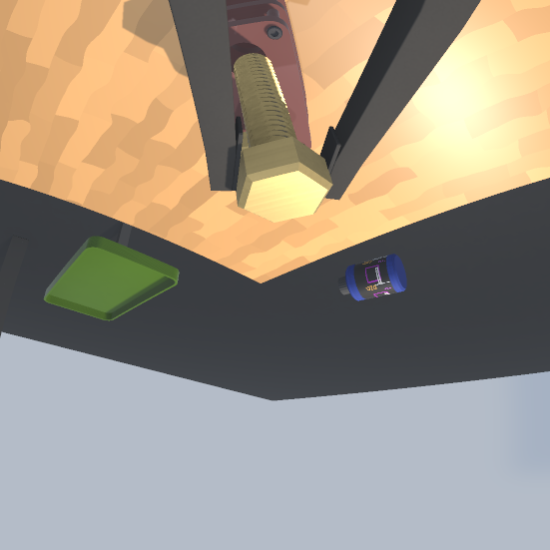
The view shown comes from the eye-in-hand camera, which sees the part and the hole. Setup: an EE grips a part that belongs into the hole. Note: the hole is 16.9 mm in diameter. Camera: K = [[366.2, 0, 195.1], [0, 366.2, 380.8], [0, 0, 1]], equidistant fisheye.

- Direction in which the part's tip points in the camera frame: [-0.04, -0.98, 0.17]
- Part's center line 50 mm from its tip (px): (273, 146)
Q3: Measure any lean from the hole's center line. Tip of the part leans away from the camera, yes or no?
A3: No
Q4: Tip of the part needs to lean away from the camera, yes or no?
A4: Yes
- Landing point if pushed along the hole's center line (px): (252, 65)
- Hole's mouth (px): (245, 59)
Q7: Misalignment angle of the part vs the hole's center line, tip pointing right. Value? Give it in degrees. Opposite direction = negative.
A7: -9
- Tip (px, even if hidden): (252, 67)
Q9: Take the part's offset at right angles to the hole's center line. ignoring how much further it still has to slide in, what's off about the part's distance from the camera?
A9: it's too far
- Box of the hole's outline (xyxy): [224, 42, 266, 76]
